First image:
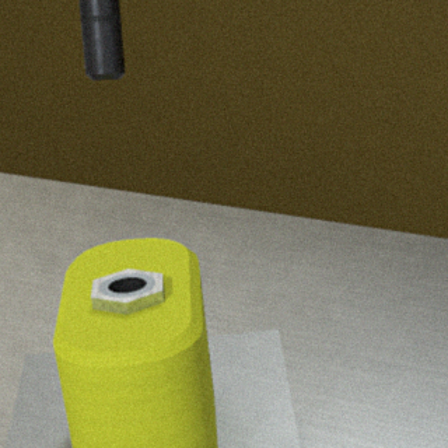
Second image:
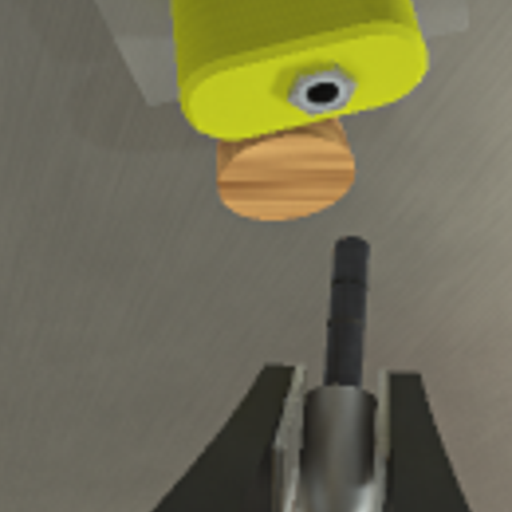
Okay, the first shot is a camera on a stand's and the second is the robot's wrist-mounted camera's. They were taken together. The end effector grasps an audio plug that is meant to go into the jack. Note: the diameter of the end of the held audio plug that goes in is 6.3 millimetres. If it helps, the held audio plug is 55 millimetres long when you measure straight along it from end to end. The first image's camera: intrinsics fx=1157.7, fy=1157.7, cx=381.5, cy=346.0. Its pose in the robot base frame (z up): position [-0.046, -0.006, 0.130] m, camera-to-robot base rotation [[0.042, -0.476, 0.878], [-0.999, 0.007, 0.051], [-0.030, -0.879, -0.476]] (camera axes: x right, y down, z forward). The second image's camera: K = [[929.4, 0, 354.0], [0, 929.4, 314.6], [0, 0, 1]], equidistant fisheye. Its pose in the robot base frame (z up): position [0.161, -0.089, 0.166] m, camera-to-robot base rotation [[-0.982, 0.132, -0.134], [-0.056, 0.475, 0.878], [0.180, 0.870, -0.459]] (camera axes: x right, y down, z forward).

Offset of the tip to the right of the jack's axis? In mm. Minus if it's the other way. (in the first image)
+1.5
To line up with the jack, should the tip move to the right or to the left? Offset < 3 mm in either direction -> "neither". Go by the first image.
neither
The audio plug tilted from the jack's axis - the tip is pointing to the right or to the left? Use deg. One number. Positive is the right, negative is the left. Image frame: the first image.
-3
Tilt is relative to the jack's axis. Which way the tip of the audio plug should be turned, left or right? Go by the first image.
It should be turned to the right.
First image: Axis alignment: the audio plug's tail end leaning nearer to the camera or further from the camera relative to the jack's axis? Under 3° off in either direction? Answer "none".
Further
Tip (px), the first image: [106, 79]
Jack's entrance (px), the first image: [127, 285]
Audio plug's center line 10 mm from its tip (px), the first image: [100, 15]
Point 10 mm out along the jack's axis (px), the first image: [119, 233]
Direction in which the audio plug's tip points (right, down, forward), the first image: [0.03, 0.97, 0.25]
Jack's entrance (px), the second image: [322, 93]
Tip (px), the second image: [352, 242]
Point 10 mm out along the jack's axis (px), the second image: [331, 131]
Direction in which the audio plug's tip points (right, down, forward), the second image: [0.06, -0.88, 0.47]
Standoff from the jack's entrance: 36.6 mm
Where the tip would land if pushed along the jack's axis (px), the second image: [319, 89]
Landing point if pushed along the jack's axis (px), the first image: [135, 283]
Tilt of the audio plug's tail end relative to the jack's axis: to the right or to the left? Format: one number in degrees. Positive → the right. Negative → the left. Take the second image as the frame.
-14
